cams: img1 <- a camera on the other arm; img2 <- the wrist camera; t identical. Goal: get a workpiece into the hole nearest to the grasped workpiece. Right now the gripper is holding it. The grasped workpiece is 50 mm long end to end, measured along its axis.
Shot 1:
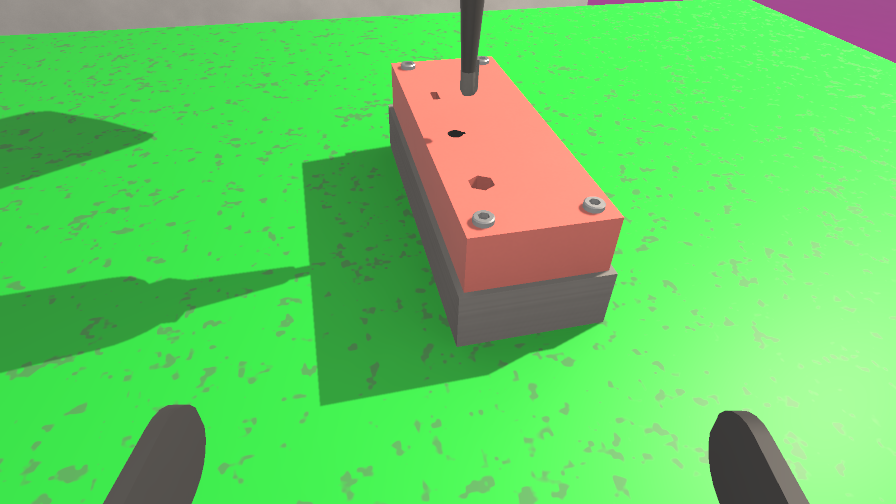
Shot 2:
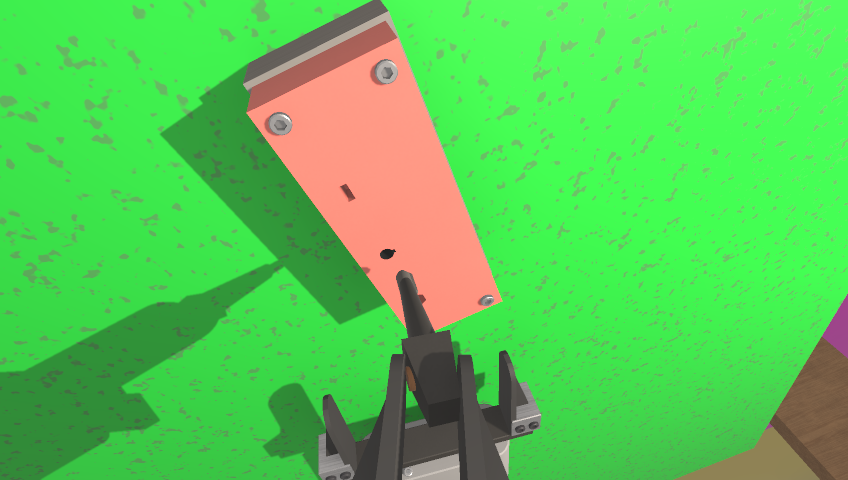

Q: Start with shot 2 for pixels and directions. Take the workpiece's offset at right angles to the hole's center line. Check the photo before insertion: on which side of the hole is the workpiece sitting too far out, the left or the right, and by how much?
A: The right, 3.1 mm

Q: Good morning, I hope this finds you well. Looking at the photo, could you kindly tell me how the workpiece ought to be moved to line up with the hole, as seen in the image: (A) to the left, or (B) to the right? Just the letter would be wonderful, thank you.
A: A

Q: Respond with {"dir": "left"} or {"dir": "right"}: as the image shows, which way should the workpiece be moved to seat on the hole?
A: {"dir": "left"}

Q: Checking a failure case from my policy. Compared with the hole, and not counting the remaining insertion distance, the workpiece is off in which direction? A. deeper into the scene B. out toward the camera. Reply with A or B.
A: B

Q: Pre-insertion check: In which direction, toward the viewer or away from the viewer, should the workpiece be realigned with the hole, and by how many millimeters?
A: Away from the viewer, 1.2 mm

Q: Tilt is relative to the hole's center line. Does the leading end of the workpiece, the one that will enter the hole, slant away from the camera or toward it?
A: away

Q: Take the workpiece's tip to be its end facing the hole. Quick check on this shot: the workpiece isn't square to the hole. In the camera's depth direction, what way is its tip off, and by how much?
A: Away from the camera, 8.6°

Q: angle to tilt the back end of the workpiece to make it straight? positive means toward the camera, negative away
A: -8.6°

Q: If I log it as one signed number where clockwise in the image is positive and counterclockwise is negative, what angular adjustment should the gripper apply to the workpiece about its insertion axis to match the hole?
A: -20.9°

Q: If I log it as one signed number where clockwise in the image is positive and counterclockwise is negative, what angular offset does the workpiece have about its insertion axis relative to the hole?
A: 20.9°
